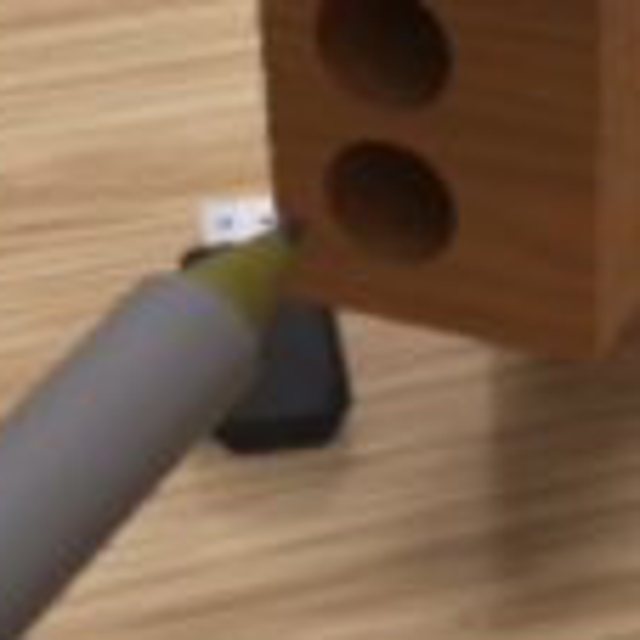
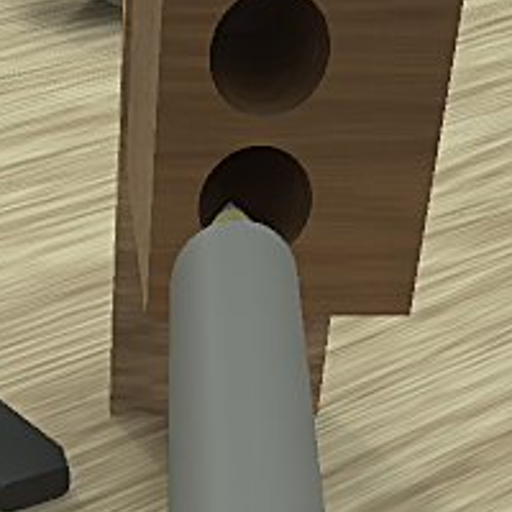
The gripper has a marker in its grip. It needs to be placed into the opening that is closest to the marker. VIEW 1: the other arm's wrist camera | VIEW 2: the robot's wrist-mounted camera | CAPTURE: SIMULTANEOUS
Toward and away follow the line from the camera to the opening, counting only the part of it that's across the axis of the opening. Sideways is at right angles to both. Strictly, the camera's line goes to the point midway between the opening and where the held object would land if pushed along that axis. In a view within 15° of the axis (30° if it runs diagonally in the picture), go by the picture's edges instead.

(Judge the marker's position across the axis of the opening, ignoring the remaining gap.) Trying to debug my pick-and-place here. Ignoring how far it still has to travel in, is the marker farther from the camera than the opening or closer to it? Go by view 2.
Closer

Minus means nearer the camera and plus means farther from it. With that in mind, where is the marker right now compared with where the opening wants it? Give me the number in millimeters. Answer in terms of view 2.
-5 mm

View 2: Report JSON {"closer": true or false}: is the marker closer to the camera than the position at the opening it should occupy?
{"closer": true}

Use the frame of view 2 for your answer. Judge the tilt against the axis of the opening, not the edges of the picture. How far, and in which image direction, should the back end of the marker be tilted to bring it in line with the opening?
5° to the right

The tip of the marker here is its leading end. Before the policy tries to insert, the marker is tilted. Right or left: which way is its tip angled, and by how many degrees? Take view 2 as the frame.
Right, 5 degrees

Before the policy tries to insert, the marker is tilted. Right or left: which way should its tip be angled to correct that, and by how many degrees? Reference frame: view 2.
Left, 5 degrees

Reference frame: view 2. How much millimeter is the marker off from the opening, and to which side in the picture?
3 mm to the left

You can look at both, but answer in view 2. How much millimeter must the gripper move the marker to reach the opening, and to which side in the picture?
3 mm to the right
